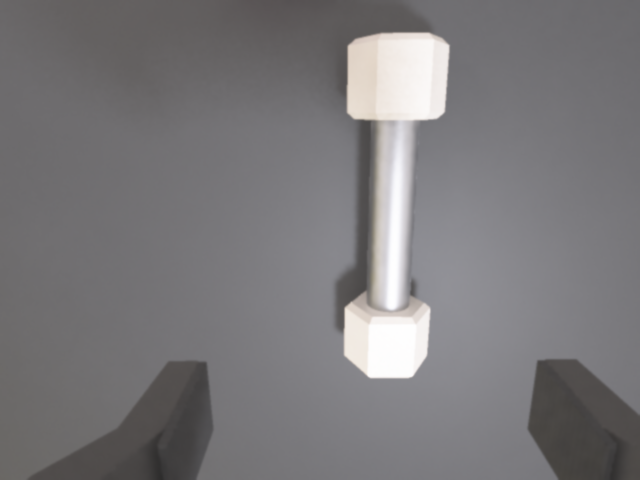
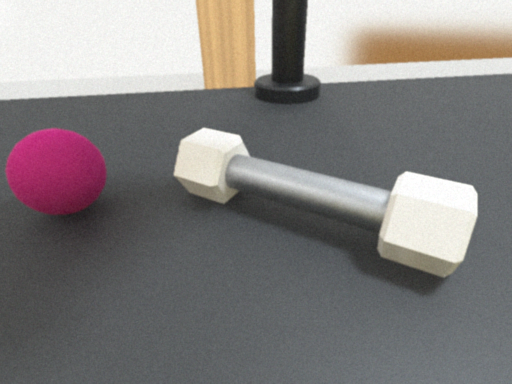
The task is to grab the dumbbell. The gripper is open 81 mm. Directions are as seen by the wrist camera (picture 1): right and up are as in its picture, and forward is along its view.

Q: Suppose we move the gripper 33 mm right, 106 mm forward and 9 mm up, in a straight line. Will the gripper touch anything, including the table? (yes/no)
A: no
